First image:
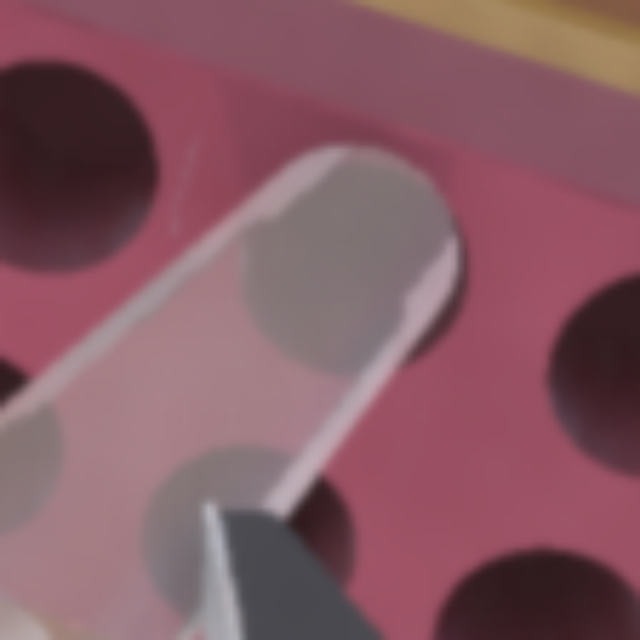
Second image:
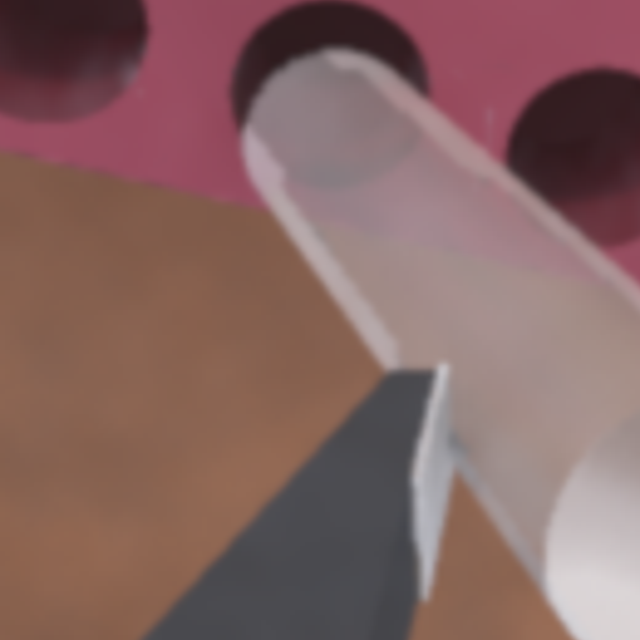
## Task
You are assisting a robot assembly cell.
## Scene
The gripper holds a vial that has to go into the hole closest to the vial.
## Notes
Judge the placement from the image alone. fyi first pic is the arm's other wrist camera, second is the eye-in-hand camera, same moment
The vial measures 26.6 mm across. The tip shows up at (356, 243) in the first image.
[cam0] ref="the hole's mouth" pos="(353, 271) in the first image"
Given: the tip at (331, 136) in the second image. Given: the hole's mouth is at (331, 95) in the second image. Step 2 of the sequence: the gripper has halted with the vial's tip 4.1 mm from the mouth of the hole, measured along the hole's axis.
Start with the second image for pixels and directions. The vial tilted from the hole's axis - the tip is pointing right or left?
Left
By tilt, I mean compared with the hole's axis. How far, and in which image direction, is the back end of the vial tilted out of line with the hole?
14° to the right
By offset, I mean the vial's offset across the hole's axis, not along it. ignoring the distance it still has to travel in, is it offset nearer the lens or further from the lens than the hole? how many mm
further from the lens, 5.3 mm
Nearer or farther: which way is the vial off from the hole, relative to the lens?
Farther
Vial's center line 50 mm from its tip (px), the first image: (235, 372)
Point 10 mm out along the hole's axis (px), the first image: (352, 296)
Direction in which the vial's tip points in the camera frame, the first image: [0.40, -0.28, 0.87]
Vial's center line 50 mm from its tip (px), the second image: (430, 246)
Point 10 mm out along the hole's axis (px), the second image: (331, 114)
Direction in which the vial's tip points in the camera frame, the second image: [-0.40, -0.28, 0.87]
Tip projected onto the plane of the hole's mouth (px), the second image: (331, 128)
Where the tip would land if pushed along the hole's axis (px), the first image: (356, 234)
